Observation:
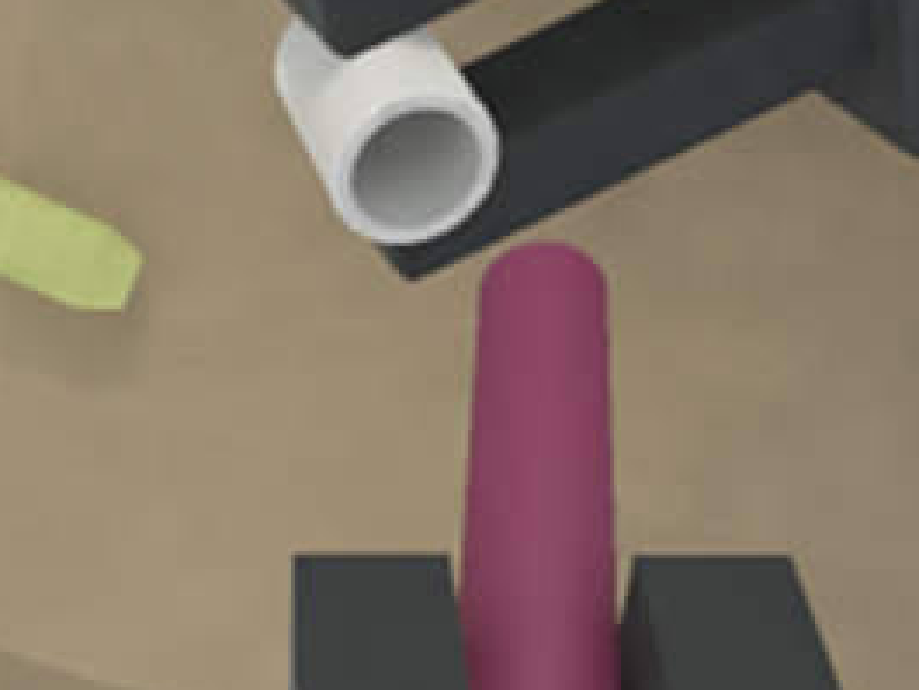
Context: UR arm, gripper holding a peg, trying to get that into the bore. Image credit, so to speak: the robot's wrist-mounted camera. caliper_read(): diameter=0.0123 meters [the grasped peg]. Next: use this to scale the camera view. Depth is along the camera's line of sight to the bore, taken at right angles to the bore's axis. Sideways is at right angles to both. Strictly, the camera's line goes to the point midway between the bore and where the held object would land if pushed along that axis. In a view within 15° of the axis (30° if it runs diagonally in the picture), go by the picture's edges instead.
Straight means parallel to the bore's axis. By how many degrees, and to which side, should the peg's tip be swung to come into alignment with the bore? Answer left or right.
18 degrees, left
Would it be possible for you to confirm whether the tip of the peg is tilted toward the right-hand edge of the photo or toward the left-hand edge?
It is tilted toward the right-hand edge.
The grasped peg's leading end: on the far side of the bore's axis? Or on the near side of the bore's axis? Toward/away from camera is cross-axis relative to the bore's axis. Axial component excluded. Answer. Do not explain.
Far side
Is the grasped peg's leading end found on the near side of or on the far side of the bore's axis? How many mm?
13 mm to the far side
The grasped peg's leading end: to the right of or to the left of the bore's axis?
Right
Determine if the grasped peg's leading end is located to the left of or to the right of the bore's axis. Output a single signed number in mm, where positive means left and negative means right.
-4
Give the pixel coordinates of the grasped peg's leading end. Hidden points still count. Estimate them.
(542, 294)
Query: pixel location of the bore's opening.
(416, 170)
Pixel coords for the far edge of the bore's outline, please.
(445, 217)
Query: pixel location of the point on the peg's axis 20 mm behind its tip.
(540, 429)
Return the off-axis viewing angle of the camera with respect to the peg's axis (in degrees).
36
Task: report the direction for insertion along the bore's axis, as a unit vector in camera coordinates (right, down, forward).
[-0.23, -0.65, 0.73]
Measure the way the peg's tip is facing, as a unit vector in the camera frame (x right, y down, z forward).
[0.13, -0.67, 0.73]
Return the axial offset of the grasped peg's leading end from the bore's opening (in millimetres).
11
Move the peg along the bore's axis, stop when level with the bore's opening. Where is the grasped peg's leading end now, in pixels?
(505, 235)
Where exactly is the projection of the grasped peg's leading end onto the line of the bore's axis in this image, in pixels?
(450, 229)
